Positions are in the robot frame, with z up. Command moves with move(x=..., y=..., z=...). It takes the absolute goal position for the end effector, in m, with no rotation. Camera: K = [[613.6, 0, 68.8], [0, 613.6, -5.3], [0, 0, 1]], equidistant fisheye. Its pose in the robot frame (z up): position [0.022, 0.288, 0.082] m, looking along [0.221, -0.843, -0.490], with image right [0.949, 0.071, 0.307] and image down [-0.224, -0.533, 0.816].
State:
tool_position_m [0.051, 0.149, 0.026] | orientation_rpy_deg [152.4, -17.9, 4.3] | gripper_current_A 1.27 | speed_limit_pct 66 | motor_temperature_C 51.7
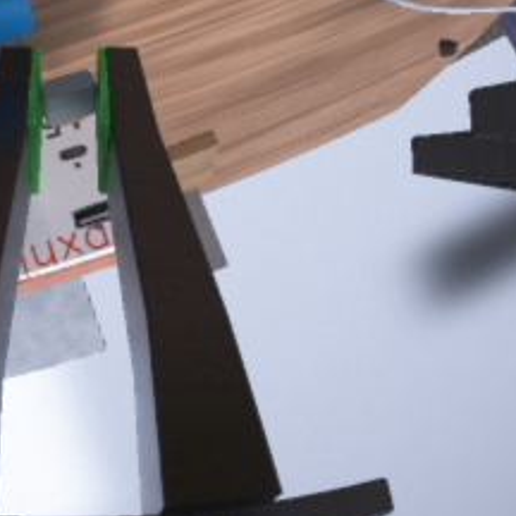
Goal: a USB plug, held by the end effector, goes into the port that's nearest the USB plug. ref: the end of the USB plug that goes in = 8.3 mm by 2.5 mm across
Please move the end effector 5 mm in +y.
move(x=0.051, y=0.154, z=0.026)
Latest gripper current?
1.27 A
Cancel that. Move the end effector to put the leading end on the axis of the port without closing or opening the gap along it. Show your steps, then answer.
Now at [0.051, 0.149, 0.026]
Move by [0.000, 0.000, 0.002]
x: 0.051 + 0.000 = 0.051
y: 0.149 + 0.000 = 0.149
z: 0.026 + 0.002 = 0.028
Answer: move(x=0.051, y=0.149, z=0.028)
